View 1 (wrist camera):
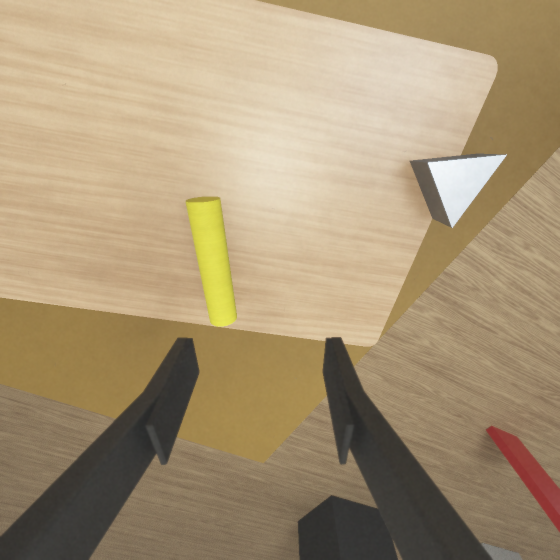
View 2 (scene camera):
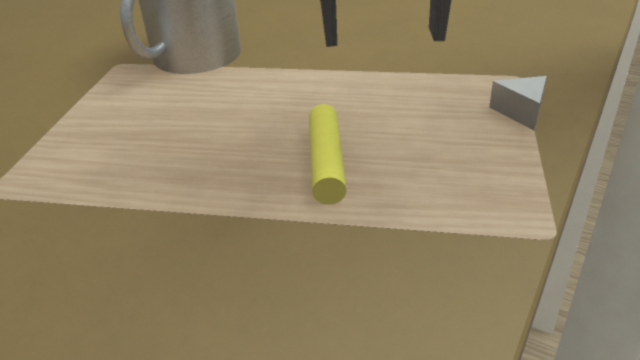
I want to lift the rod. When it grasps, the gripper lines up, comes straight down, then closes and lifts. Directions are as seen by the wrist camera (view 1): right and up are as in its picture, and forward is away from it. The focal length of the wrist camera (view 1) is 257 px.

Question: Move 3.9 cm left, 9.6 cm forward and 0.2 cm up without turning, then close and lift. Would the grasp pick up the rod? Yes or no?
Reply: Yes
